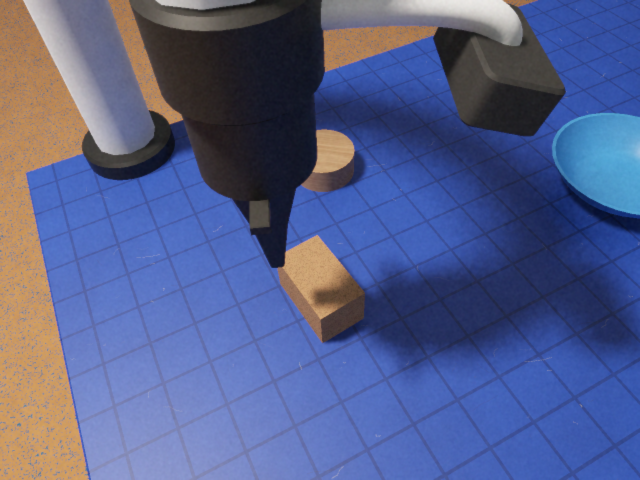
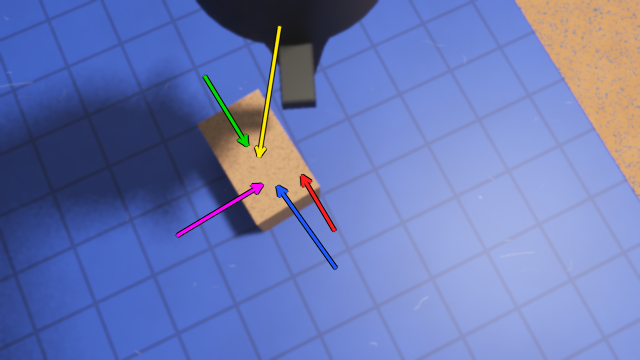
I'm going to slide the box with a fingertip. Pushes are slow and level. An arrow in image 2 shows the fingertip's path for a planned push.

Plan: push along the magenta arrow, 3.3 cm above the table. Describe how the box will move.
It slides, and turns counterclockwise by about 20° (seen from above).
